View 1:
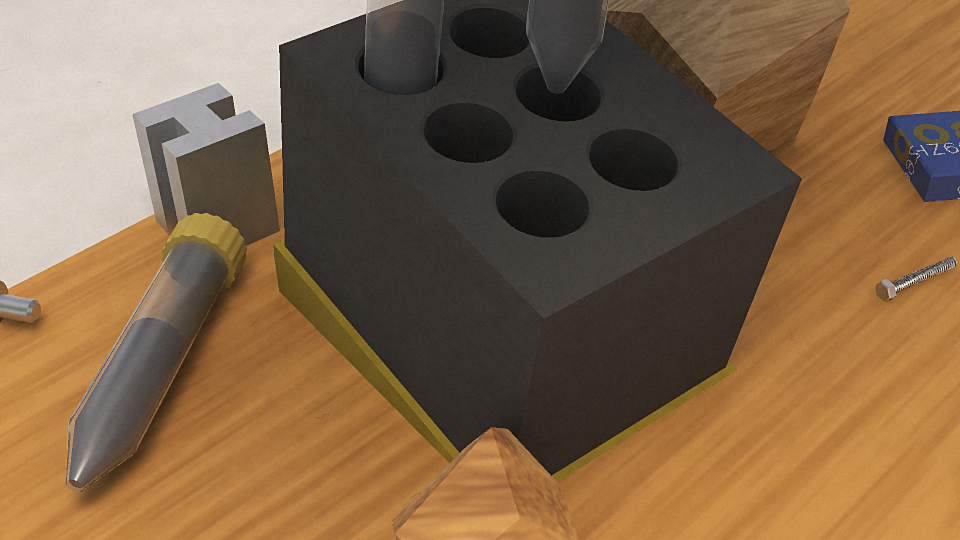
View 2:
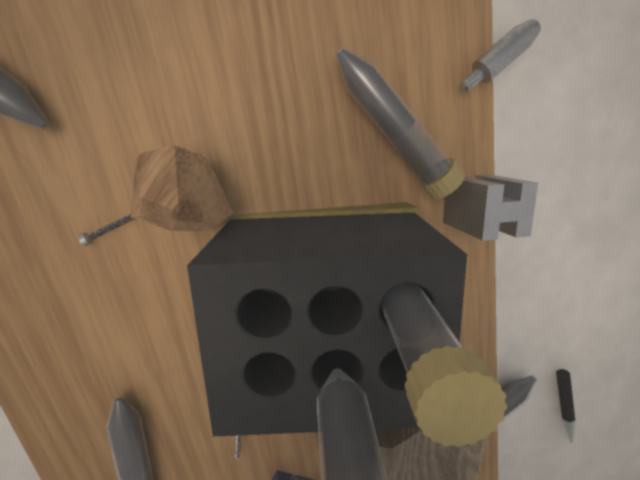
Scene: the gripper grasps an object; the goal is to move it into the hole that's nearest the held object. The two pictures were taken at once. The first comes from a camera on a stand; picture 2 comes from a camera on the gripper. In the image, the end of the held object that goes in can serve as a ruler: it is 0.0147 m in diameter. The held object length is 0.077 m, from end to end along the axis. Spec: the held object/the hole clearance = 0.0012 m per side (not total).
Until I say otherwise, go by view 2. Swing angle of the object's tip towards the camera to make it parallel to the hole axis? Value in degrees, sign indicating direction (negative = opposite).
1
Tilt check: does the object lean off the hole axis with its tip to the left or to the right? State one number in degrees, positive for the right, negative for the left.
-2
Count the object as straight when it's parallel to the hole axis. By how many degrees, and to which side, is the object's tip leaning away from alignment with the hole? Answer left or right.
2 degrees, left
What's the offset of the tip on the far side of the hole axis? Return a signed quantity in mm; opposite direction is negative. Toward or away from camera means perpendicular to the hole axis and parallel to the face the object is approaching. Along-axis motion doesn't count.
-1
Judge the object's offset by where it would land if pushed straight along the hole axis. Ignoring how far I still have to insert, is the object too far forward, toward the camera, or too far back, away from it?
It's too far forward.
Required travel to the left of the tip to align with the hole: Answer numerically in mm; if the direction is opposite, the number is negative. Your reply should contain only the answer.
0
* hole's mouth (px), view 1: (558, 90)
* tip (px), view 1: (556, 87)
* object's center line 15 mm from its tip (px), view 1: (565, 25)
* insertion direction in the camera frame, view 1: [-0.09, 0.67, 0.74]
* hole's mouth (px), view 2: (337, 373)
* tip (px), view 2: (337, 373)
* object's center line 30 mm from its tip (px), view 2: (349, 448)
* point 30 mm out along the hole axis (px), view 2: (345, 449)
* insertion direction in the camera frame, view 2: [-0.02, -0.29, 0.96]
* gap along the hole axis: 1 mm
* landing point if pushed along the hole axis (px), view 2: (337, 371)
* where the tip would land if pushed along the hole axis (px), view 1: (555, 92)
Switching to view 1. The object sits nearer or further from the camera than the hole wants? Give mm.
Nearer, 1 mm.
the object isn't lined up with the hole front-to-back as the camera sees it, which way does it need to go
back, away from the camera
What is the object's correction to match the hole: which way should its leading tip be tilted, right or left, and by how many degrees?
Left, 2 degrees
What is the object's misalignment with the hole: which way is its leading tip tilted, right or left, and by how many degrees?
Right, 2 degrees
